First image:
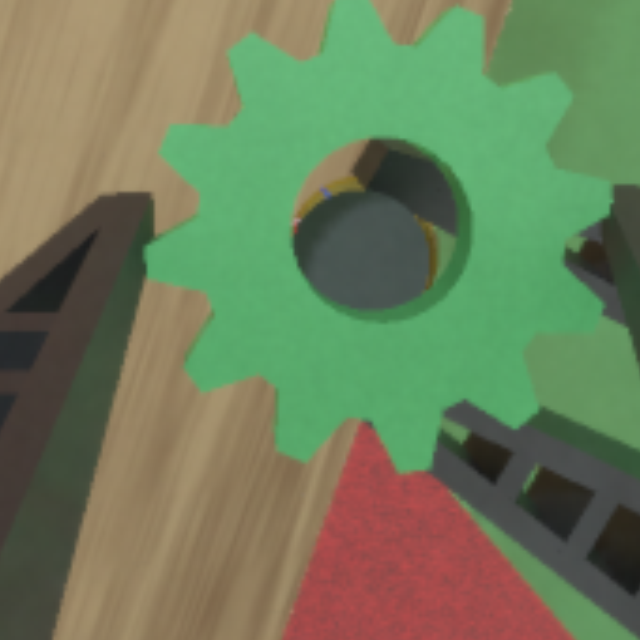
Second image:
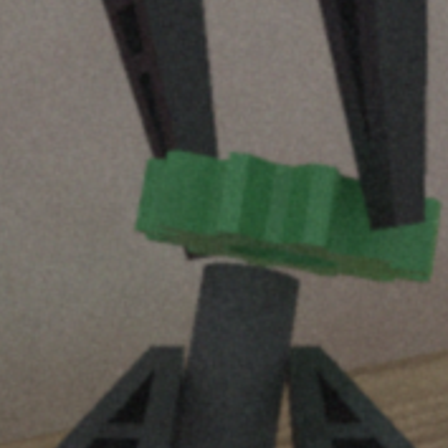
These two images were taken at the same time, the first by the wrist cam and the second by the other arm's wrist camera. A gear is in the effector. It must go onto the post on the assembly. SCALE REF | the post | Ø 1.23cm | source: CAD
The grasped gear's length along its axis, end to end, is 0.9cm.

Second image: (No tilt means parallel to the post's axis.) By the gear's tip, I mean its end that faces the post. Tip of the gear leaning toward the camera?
No
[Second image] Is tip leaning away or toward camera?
away
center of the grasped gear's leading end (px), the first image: x=372, y=222
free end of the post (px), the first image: x=359, y=261
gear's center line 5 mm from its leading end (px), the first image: x=377, y=226
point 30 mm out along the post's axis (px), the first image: x=354, y=272
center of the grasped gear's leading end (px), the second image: x=282, y=256
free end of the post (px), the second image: x=251, y=274
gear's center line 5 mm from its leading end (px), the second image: x=288, y=217
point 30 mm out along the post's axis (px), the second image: x=287, y=54
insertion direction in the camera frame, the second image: [-0.16, 0.95, -0.28]
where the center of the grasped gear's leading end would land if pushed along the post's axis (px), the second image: x=278, y=280
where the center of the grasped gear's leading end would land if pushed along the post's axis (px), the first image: x=372, y=222
